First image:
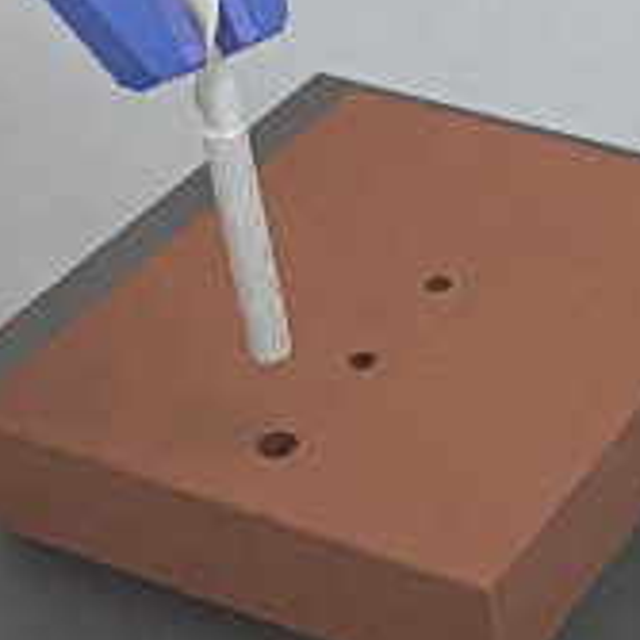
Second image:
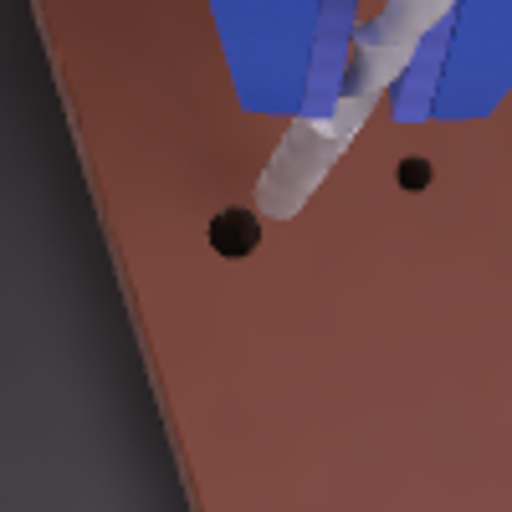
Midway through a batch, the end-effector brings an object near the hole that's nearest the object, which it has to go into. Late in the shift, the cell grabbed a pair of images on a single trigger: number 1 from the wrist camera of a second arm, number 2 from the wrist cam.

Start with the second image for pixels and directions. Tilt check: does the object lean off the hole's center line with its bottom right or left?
left
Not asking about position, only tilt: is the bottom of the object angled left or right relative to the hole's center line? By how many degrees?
left, 2.3°
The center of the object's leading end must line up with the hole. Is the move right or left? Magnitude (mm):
left, 2.4 mm
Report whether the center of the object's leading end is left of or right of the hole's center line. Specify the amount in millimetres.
right, 2.4 mm
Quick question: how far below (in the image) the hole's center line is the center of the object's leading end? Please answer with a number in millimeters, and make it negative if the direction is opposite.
-1.9
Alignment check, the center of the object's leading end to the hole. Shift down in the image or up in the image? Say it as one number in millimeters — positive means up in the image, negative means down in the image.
-1.9
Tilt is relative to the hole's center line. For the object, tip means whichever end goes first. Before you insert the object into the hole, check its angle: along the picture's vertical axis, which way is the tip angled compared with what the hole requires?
Down
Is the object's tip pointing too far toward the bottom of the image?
Yes
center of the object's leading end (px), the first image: (272, 354)
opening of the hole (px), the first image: (276, 444)
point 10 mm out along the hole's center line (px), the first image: (259, 357)
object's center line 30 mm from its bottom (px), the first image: (204, 39)
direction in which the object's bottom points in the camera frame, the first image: [0.06, 0.81, 0.58]
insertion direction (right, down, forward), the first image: [0.00, 0.75, 0.66]
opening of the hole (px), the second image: (234, 232)
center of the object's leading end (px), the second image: (279, 194)
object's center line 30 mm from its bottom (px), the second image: (363, 67)
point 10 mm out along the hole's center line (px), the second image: (247, 218)
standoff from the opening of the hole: 8.0 mm
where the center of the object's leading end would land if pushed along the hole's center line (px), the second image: (267, 207)
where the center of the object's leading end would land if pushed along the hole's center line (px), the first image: (285, 423)
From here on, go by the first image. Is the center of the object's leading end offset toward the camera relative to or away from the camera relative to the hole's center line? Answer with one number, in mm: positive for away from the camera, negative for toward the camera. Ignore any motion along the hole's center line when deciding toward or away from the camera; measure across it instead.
2.9
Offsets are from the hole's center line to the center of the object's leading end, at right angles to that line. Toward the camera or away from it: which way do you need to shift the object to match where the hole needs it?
Toward
